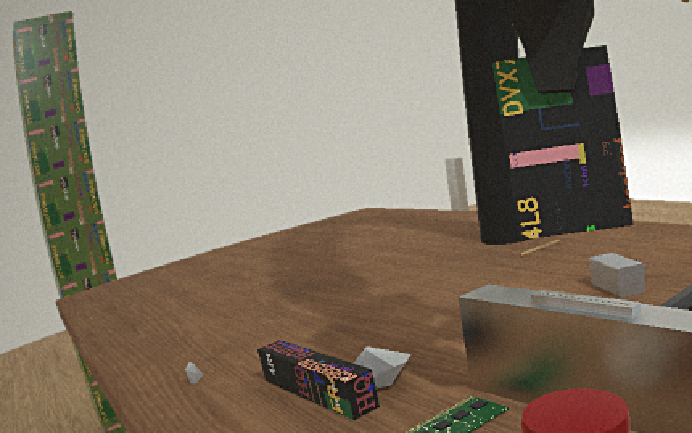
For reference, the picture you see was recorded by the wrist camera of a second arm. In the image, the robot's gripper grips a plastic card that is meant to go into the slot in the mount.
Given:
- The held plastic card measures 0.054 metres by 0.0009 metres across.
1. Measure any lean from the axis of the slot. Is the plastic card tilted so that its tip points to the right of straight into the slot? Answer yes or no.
yes
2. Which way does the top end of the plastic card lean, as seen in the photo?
Left
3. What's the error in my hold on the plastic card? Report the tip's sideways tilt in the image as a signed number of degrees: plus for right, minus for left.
3.0°
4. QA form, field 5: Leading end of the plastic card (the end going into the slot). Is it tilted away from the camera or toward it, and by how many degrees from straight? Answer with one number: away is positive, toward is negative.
-7.9°
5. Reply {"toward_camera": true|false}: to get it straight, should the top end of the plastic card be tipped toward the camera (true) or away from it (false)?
{"toward_camera": true}
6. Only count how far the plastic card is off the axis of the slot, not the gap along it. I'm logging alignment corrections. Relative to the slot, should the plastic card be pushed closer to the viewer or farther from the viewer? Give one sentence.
It should be pushed farther from the viewer.
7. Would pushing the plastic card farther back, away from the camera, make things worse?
No
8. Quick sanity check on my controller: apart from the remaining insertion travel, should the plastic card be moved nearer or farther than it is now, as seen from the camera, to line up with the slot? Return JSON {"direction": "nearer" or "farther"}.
{"direction": "farther"}
